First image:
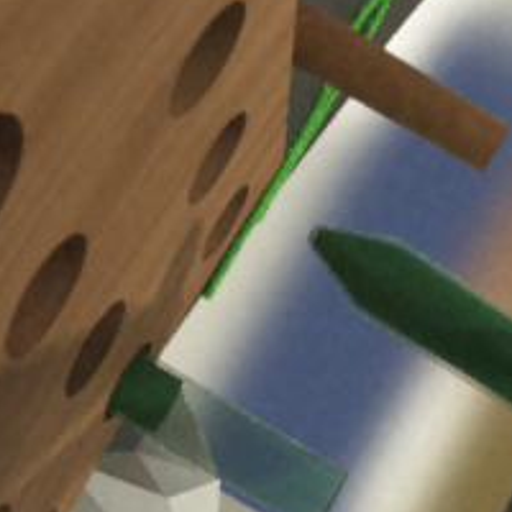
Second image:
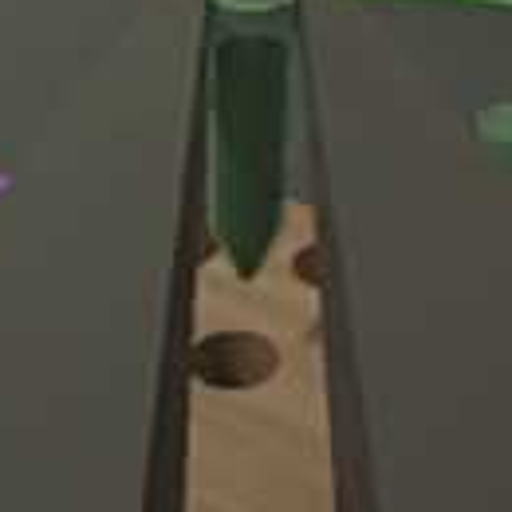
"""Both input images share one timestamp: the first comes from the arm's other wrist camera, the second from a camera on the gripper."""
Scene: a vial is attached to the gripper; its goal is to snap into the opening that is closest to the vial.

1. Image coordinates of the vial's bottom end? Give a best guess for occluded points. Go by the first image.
[312, 233]
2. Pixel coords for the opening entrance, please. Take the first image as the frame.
[217, 158]
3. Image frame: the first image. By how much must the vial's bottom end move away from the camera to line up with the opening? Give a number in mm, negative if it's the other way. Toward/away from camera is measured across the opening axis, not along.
-1.0
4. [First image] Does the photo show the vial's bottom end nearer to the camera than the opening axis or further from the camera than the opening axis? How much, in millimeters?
1.0 mm further
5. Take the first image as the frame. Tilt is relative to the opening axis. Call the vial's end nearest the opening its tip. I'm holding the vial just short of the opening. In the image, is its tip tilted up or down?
Up
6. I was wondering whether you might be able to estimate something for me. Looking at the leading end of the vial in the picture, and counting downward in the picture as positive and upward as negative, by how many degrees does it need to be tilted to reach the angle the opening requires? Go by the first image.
+2°
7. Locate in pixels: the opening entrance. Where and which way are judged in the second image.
[233, 359]
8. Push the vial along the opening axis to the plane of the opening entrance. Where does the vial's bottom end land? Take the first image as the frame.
[211, 172]
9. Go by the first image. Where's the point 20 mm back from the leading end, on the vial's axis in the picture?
[417, 301]
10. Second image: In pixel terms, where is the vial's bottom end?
[246, 277]
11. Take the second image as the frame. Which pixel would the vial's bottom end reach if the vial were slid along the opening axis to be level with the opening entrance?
[247, 358]
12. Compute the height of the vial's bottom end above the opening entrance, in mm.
19.3
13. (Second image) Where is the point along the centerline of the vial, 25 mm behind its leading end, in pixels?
[249, 159]
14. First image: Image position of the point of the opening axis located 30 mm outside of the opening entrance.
[377, 253]
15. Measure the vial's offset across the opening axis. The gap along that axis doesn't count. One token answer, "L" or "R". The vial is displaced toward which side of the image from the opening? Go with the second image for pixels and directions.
R
